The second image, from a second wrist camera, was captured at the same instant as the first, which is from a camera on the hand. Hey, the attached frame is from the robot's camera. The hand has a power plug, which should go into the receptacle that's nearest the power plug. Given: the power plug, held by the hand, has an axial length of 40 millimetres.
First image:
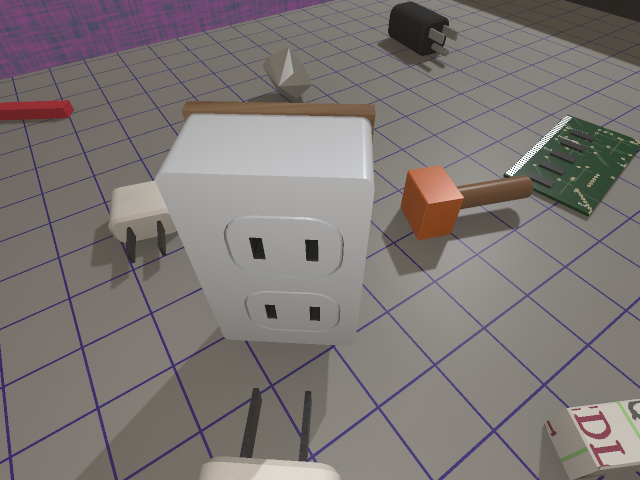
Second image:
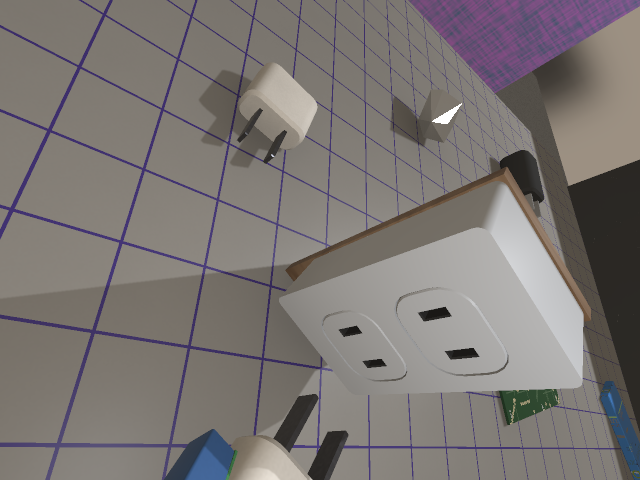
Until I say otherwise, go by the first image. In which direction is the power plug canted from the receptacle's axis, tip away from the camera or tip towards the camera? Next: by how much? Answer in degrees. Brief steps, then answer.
Tip at [283, 394]
10 mm back along its center line: [277, 437]
If it were straight, that would be at [277, 438]
The difference has a component of 1.0 px towards the camera
At about 1.11 px/mm, that's 1.0 / 1.11 = 0.9 mm
Its rear end leans asin(0.9 / 10) = 5° that way, so its tip points away from the camera
Answer: Away, 5°
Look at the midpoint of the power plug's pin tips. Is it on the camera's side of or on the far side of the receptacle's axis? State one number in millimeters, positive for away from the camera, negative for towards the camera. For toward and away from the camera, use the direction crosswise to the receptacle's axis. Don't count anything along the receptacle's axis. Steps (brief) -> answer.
The first image: tip at [283, 394], receptacle at [292, 312]
The second image: tip at [324, 414], receptacle at [362, 347]
Let g be the gap along the axis, d the offset away from the first image's camera, and s the offset to the right in the first image
s ≈ 0.1 mm
In the first image it looks 20.0 mm out along the axis: 0.87 g + 0.5 d = 20.0
In the second image it looks 0.0 mm across the axis (right is positive): -0.66 d + 0.75 s = 0.0
Solving: g = 22.9 mm, d = 0.1 mm
Answer: 0.1
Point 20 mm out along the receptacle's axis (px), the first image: [284, 382]
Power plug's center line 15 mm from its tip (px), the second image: [295, 471]
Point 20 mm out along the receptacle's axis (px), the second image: [329, 404]
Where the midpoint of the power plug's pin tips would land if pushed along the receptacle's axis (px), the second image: [362, 347]
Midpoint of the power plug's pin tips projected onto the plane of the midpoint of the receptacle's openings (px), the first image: [293, 313]
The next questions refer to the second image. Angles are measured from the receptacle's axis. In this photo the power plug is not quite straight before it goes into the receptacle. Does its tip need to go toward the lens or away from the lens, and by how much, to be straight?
Toward the lens, 4°
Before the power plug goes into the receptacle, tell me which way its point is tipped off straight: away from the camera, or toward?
Away
